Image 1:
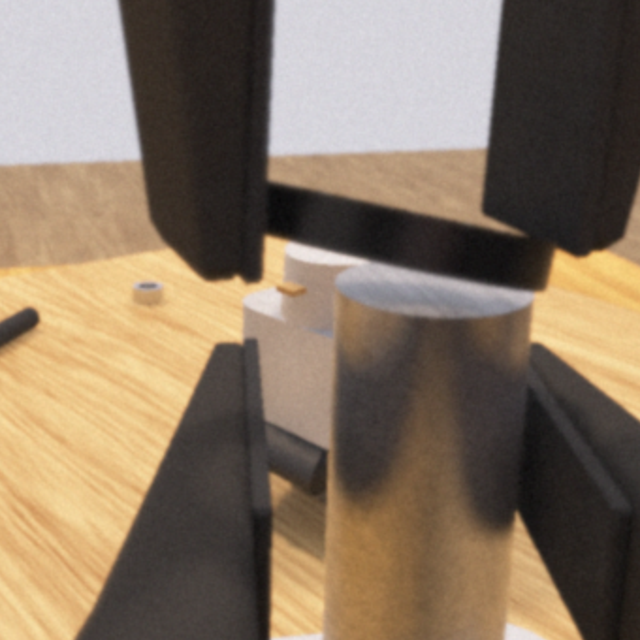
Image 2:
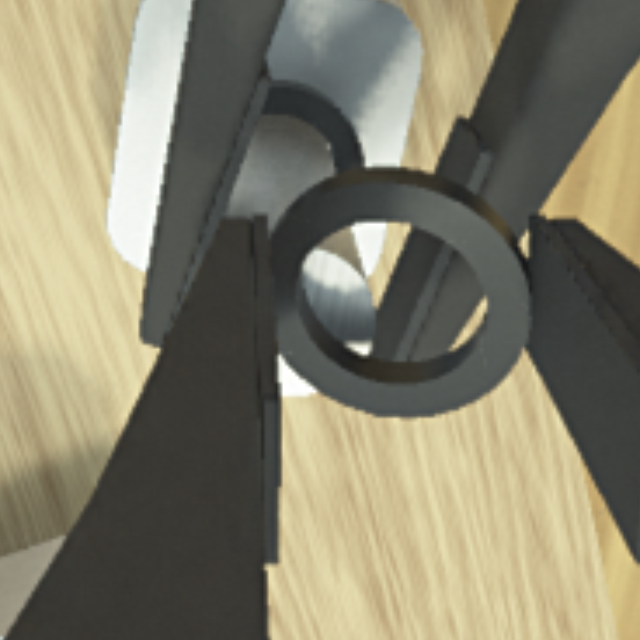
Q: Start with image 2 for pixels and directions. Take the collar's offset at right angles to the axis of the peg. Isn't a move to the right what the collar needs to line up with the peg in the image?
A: No
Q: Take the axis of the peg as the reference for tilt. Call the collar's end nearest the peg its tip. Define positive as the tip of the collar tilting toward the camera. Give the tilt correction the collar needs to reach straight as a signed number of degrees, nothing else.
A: -3
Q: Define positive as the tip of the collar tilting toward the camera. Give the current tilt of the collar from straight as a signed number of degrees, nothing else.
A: 3
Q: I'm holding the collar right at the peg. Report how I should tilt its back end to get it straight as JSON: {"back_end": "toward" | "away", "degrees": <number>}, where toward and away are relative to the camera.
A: {"back_end": "toward", "degrees": 3}
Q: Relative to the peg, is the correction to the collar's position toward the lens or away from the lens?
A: Away from the lens
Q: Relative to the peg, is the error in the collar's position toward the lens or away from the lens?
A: Toward the lens
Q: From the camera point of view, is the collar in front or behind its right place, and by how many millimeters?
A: In front, 5.5 mm
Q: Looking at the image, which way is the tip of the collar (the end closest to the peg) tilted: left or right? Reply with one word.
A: right
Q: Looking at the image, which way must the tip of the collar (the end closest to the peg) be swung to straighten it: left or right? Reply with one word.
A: left
